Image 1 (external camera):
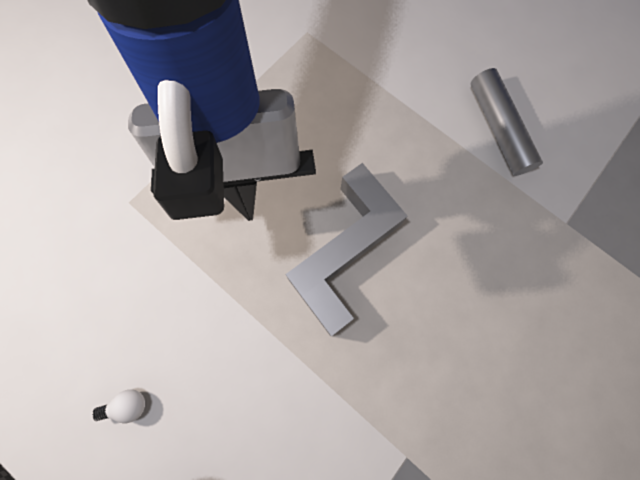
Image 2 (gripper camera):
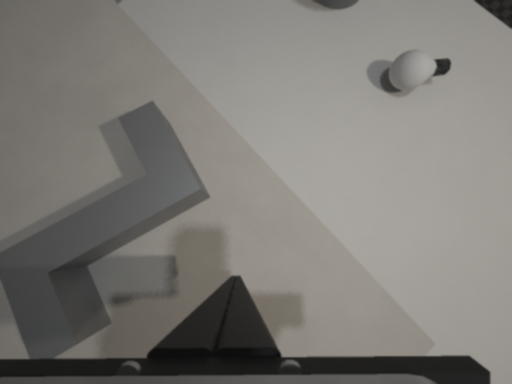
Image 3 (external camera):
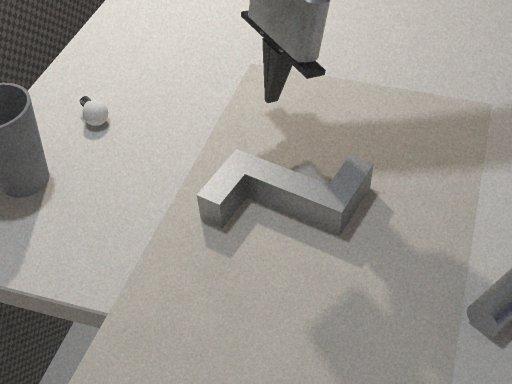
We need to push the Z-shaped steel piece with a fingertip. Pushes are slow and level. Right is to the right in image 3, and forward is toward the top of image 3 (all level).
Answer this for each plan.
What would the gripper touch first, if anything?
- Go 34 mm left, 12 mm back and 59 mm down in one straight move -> The table
